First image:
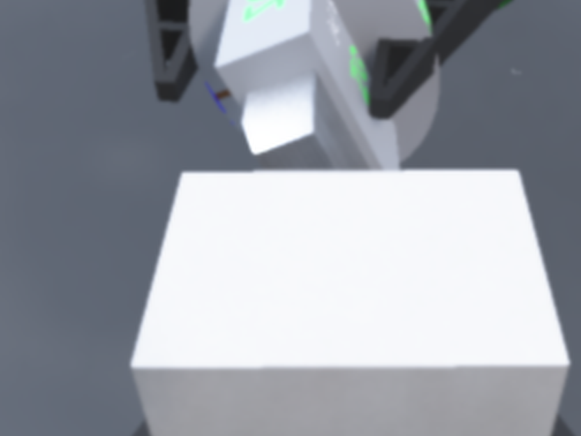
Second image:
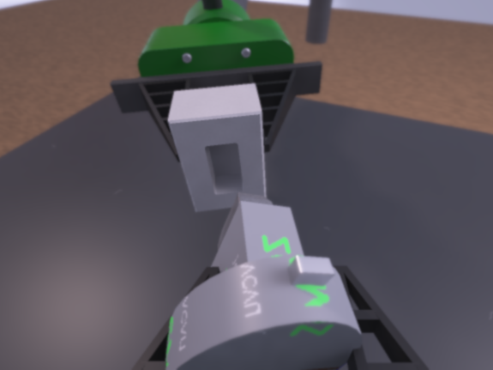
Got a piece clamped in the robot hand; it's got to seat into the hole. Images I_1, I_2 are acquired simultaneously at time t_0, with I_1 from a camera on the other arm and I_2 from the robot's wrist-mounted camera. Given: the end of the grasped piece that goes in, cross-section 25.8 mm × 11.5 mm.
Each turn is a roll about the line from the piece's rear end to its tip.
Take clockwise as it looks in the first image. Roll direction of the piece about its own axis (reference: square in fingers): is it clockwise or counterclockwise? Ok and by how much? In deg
Counterclockwise, 23 degrees

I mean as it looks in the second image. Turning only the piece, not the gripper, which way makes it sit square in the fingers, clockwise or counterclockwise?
Counterclockwise
